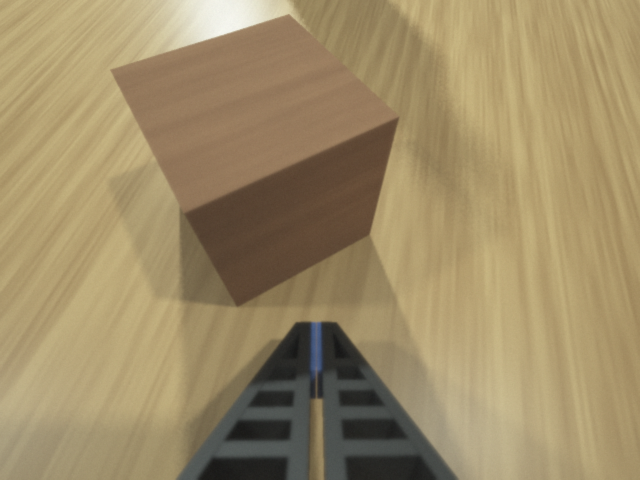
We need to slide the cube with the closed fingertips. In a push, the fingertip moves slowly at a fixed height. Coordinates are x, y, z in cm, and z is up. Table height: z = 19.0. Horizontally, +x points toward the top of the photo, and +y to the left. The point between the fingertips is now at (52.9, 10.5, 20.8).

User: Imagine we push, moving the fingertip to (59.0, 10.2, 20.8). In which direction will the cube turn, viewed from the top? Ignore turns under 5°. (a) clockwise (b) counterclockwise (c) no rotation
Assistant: b
